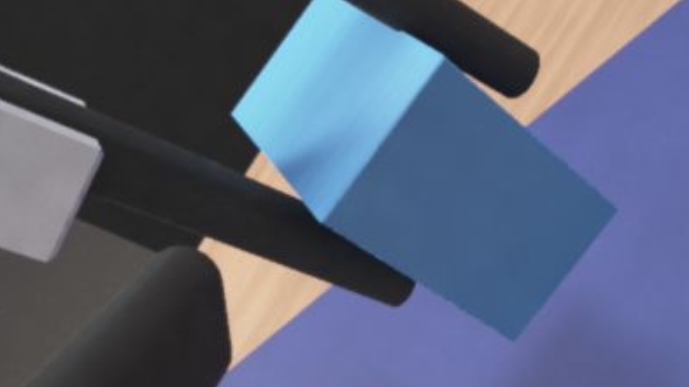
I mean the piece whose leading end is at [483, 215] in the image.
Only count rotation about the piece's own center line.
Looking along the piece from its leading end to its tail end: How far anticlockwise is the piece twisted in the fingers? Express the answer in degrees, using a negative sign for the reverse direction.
-9

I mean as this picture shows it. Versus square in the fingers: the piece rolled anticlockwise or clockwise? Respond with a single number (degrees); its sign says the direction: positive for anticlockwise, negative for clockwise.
-9

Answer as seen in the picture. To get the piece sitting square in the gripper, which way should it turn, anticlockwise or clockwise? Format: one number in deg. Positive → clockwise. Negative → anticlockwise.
-9
